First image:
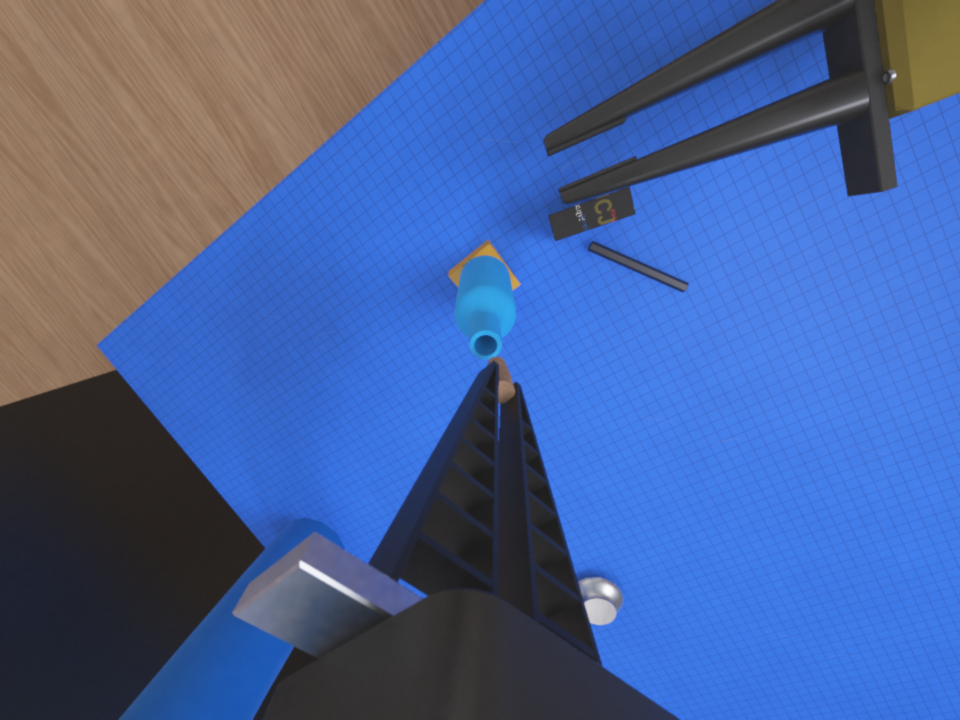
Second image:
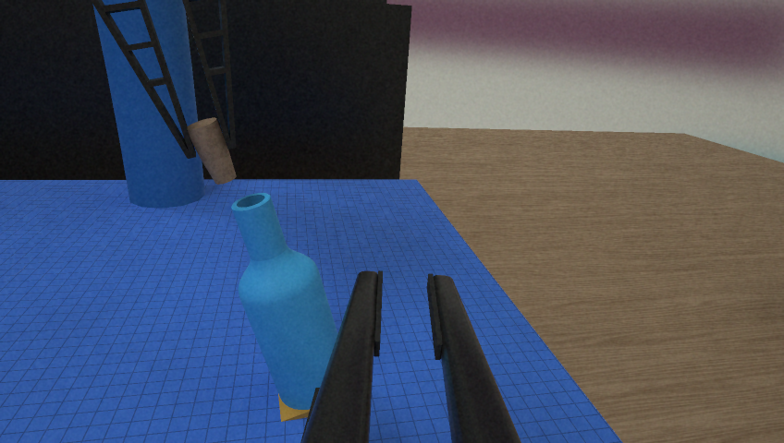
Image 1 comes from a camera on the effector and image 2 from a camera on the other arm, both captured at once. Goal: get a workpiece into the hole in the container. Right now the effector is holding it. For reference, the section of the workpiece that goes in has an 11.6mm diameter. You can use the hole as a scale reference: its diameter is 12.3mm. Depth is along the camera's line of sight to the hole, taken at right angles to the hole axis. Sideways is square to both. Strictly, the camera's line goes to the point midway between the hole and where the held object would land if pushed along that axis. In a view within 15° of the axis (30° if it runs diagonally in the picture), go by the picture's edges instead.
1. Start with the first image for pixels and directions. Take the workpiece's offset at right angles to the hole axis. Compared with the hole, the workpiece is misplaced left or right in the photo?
Right

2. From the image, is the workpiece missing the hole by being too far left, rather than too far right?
No

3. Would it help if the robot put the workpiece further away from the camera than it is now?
No

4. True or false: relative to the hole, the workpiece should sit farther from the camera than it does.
False

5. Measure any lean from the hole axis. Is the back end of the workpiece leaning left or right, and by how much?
Right, 3°

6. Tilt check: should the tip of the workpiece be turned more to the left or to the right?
right
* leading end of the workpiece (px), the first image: (496, 364)
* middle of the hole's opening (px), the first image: (485, 345)
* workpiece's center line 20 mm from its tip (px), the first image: (500, 386)
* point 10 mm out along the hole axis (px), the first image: (485, 354)
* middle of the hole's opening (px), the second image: (250, 200)
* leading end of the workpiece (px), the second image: (225, 179)
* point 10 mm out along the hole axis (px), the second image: (243, 179)
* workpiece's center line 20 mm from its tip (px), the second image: (205, 134)
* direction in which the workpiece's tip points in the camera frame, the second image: [0.23, 0.85, 0.48]
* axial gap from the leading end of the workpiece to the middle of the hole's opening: 13 mm
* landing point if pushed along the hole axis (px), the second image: (235, 206)
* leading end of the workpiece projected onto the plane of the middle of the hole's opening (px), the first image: (495, 352)

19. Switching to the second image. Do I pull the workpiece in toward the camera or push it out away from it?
Push it out away from the camera, 1 mm.
